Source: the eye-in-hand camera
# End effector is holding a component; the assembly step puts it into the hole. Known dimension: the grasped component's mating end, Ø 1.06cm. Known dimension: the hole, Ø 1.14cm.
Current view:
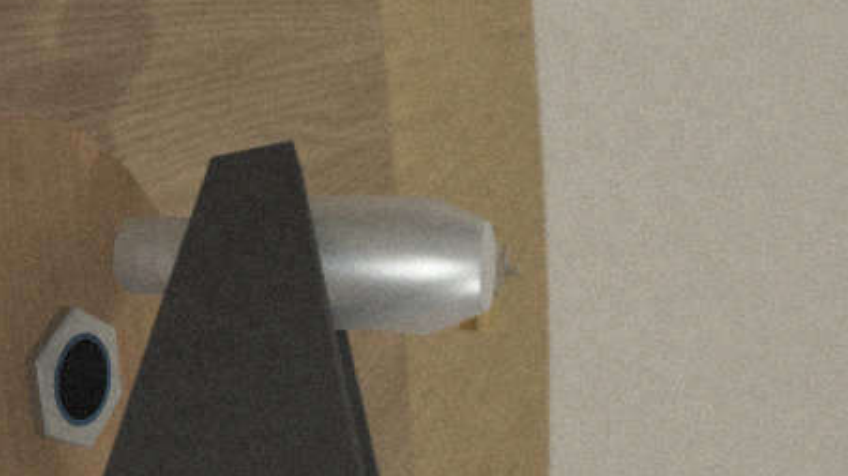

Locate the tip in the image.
(124, 254)
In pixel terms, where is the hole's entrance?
(83, 379)
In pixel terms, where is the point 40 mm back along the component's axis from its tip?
(409, 264)
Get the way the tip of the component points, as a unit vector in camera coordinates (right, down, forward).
[-0.92, 0.02, 0.39]
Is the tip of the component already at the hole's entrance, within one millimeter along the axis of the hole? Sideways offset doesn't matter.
No
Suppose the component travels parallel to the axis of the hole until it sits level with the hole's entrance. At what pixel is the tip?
(94, 253)
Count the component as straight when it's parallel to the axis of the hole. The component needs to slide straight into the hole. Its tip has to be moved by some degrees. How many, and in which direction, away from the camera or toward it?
2 degrees, away from the camera.
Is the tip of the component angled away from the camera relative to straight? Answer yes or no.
no
